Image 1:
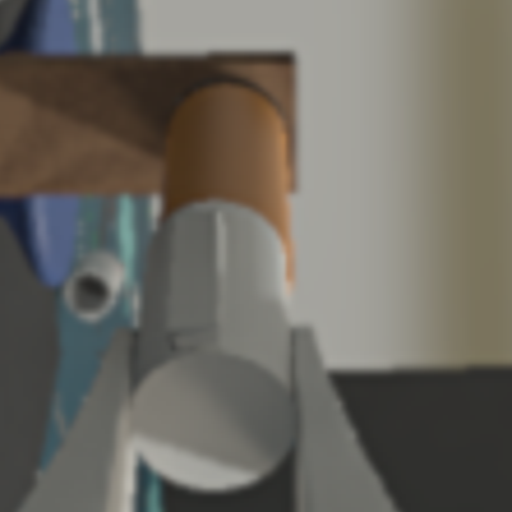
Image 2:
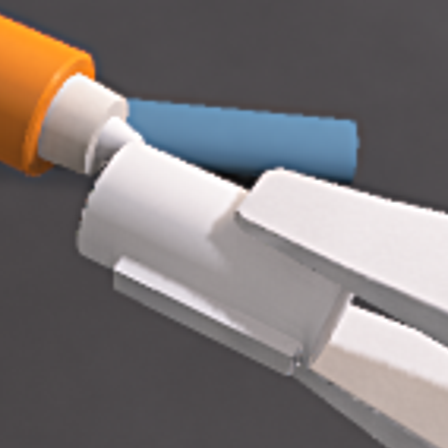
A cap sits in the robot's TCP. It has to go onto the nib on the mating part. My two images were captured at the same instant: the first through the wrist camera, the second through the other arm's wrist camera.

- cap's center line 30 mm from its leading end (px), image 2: (309, 293)
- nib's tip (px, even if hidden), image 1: (221, 323)
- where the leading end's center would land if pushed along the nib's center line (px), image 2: (101, 194)
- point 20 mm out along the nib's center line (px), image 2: (265, 211)
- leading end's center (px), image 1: (215, 262)
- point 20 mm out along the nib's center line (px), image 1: (219, 413)
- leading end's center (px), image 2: (108, 198)
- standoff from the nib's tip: 1.1 mm
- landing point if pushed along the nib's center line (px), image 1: (215, 258)
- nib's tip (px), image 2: (136, 151)
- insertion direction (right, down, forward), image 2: [-0.82, -0.46, 0.35]
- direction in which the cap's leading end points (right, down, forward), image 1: [-0.03, -0.34, 0.94]

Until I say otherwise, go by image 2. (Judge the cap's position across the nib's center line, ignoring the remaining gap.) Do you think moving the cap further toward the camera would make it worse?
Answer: Yes

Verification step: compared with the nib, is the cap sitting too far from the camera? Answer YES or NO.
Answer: NO
